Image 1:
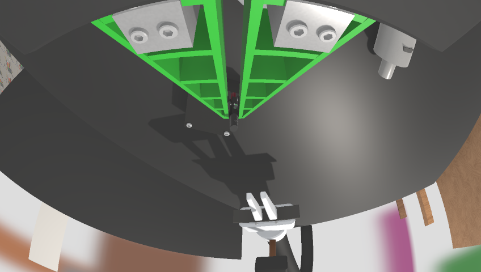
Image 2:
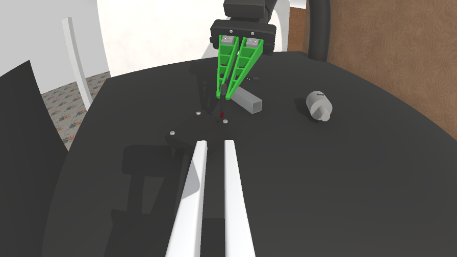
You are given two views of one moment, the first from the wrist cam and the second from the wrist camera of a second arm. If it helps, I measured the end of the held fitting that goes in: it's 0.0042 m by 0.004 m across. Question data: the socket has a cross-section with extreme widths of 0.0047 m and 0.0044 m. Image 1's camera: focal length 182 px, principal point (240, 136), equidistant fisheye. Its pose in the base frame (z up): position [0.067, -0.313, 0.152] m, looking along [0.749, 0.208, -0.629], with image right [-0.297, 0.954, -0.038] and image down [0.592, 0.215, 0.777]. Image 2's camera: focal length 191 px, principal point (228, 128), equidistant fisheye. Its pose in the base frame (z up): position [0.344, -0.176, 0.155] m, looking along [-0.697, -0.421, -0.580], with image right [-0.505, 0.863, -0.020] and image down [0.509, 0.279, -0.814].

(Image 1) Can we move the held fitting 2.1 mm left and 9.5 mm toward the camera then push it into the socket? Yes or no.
No. That move goes the wrong way. Swing the held fitting's tail end 4 degrees left and 5 degrees away from the camera, pivoting on its tip. Twist it 4 degrees counterclockwise, as seen from its tail end. Move the held fitting 2.1 mm left and 9.5 mm away from the camera. Then push it straight in.
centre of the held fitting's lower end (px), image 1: (233, 93)
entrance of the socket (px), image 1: (230, 100)
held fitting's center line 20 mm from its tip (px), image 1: (233, 106)
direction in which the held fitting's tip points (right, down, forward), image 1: [-0.03, -0.72, 0.69]
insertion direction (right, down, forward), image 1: [0.04, -0.78, 0.63]
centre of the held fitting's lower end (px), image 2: (221, 117)
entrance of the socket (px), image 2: (217, 121)
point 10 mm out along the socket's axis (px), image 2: (217, 115)
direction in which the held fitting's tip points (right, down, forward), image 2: [-0.07, 0.85, 0.52]
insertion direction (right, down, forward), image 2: [0.02, 0.81, 0.58]
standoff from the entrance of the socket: 1.3 mm
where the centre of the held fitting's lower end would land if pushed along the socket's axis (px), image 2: (222, 118)
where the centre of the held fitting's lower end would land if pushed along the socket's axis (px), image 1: (233, 92)
